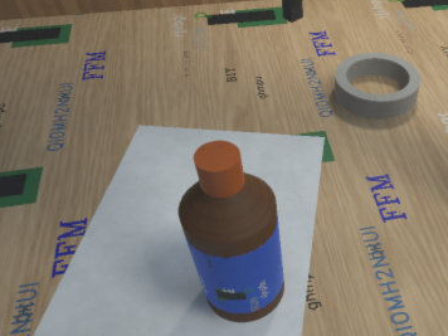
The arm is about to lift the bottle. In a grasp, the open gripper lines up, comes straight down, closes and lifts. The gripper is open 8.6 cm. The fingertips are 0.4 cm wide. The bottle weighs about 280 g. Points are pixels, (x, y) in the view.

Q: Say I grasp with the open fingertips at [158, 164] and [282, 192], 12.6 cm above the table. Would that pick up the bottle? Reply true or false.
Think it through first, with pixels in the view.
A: Way in: clear.
The fingers overlap it by 2.3 cm from their tips.
Width at the pads: 2.8 cm
Once gripped, the pads press on it head-on.
Weight: about 280 g
Center of mass: [236, 244], 0.3 cm horizontally from the middle of where it's gripped
The pads can hold that.
Answer: true
